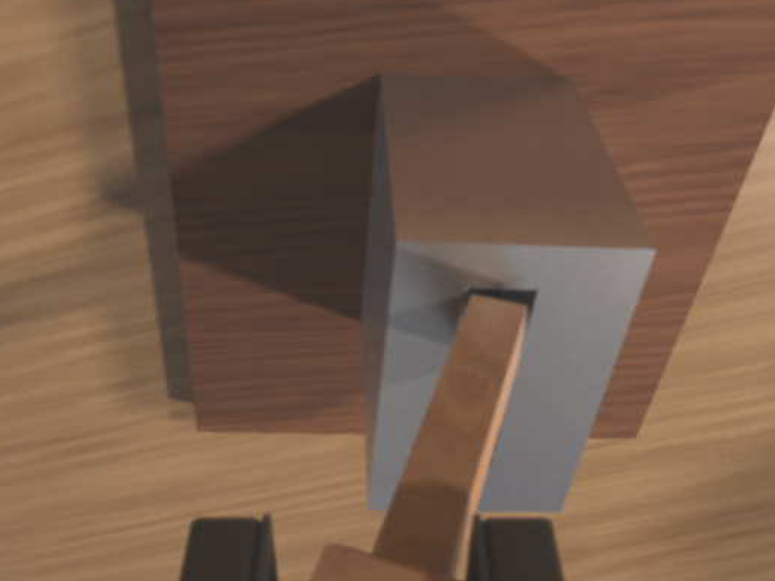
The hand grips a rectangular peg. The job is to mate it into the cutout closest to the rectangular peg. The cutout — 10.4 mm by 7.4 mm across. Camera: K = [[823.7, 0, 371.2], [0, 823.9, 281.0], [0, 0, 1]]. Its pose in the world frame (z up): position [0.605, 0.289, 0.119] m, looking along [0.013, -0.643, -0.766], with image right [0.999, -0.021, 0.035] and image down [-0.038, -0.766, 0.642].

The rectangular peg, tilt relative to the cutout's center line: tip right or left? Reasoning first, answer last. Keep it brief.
Tip at (495, 329)
30 mm back along its center line: (425, 537)
If it were straight, that would be at (545, 559)
The difference has a component of 111.8 px left
At about 11.16 px/mm, that's 111.8 / 11.16 = 10.0 mm
Its rear end leans asin(10.0 / 30) = 19° that way, so its tip points right
Answer: Right
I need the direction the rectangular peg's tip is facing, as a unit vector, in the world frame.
[0.35, -0.04, -0.93]
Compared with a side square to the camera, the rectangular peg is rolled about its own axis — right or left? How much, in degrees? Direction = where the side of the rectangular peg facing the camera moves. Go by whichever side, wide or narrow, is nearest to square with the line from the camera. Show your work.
Across its tip, its midline runs from (468, 323) to (522, 335)
Square to the camera, that would run from (469, 320) to (521, 337)
So it's rolled about 8° left
Answer: Left, 8°
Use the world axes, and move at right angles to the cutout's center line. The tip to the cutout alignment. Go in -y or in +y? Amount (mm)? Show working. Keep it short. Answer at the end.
Move right ≈ -0.1 mm, along [0.97, 0.23, 0.00]
Move away from the camera ≈ 0.6 mm, along [0.23, -0.97, 0.00]
y: -0.1 × 0.23 + 0.6 × -0.97 = -0.6 mm
Answer: -y, 0.6 mm
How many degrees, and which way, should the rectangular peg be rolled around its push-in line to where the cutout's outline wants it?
4° clockwise.
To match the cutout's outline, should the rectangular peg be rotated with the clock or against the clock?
with
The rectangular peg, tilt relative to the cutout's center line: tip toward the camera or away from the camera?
Away
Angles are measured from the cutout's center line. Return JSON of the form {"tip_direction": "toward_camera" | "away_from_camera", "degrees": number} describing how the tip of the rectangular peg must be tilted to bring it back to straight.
{"tip_direction": "toward_camera", "degrees": 7}
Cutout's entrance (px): (493, 325)
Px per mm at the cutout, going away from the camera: 6.1
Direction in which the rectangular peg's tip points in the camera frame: [0.32, -0.58, 0.75]
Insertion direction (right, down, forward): [-0.03, -0.64, 0.77]
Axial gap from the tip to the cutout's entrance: 1.3 mm
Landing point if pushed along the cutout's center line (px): (493, 321)
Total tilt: 21°
